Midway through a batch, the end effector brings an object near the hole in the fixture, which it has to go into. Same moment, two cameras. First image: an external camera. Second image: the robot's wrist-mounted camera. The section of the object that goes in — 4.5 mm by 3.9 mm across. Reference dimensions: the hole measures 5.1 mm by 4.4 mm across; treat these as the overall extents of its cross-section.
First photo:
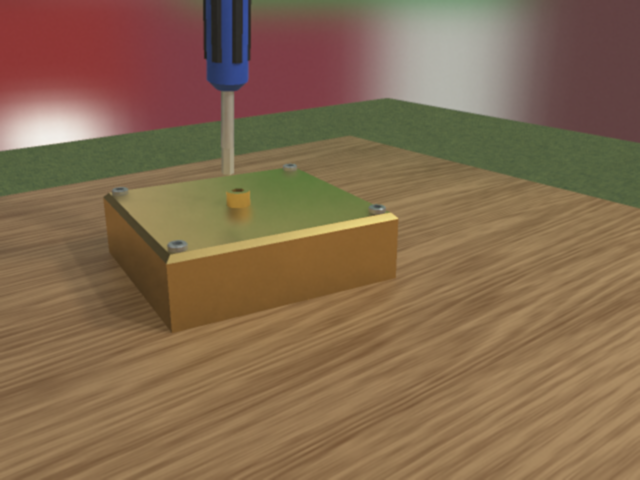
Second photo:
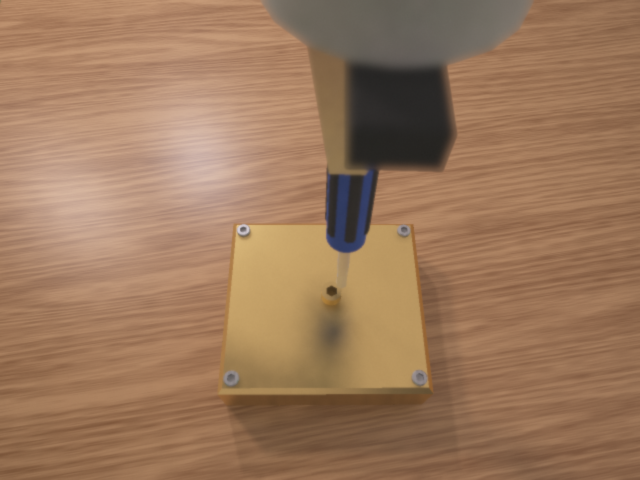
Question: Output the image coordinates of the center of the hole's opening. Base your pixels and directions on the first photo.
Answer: [238, 190]

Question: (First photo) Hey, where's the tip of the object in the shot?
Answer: [227, 173]

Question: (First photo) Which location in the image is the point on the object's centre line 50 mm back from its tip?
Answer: [227, 29]

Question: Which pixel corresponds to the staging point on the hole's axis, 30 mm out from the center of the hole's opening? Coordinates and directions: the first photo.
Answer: [234, 107]

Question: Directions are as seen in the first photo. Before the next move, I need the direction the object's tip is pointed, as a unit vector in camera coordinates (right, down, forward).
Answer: [-0.05, 0.90, 0.42]

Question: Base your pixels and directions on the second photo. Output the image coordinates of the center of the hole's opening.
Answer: [331, 290]

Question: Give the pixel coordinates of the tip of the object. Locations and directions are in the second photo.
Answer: [341, 284]

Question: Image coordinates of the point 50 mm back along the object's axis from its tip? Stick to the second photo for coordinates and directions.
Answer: [348, 206]

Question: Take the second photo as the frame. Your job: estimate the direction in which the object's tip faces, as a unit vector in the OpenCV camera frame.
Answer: [-0.01, 0.57, 0.82]

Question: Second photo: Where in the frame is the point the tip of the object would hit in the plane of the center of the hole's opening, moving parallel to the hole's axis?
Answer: [340, 290]

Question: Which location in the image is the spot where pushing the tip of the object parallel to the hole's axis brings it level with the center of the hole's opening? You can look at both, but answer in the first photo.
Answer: [228, 191]

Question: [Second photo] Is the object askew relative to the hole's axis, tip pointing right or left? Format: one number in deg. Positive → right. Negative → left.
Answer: 1

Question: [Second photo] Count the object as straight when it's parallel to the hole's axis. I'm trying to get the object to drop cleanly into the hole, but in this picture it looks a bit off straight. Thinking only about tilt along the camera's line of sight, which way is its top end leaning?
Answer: Away from the camera

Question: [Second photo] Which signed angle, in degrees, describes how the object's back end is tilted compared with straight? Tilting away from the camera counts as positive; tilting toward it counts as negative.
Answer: +6°

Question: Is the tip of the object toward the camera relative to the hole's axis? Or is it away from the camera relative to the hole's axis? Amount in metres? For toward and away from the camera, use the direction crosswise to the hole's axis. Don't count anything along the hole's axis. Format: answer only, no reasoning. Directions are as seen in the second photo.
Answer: away, 0.0005 m

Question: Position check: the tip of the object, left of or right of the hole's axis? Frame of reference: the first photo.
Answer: left

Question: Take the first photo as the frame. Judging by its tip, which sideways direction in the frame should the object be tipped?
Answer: Right

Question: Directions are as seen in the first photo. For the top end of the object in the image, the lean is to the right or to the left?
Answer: right
